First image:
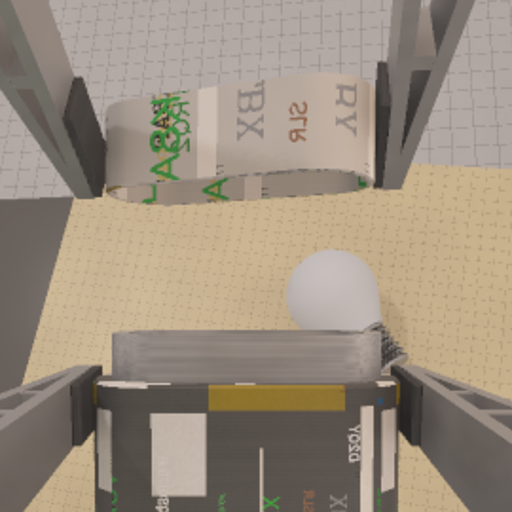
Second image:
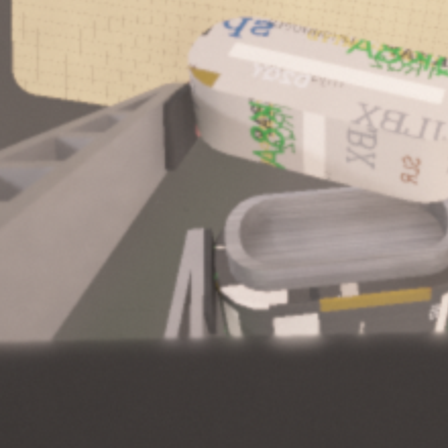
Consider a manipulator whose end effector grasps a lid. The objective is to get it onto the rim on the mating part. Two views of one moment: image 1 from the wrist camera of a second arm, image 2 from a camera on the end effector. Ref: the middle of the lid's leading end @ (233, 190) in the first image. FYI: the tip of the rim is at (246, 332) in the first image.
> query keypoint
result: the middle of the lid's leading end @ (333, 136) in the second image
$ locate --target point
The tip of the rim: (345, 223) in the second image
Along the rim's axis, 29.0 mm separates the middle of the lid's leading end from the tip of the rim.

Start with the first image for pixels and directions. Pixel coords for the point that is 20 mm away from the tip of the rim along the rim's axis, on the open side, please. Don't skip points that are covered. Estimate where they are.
(246, 233)
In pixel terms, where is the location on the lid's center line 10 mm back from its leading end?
(234, 140)
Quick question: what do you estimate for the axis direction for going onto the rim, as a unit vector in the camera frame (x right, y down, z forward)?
[0.00, 1.00, 0.07]
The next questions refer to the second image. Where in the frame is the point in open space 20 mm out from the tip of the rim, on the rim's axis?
(346, 168)
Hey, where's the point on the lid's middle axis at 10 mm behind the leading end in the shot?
(334, 100)
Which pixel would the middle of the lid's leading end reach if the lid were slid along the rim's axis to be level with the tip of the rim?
(333, 218)
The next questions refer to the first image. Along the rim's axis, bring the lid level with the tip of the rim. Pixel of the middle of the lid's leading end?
(233, 331)
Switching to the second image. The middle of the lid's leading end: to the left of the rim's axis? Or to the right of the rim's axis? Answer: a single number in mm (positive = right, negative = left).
-2.8
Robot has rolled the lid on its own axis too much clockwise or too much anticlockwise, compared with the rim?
clockwise
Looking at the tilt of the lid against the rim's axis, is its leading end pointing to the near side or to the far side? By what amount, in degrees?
3° to the near side
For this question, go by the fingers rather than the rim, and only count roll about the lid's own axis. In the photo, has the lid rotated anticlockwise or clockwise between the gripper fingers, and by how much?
It has rotated 18° clockwise between the fingers.
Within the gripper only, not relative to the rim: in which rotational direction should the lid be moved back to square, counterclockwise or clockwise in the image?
Counterclockwise
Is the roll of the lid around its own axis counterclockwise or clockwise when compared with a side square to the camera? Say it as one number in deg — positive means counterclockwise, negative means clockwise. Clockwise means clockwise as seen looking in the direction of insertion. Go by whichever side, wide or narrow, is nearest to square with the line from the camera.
-17
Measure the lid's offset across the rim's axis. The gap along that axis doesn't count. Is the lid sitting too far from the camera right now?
Yes
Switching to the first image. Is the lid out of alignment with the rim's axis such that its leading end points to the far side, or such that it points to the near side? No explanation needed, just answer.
near side
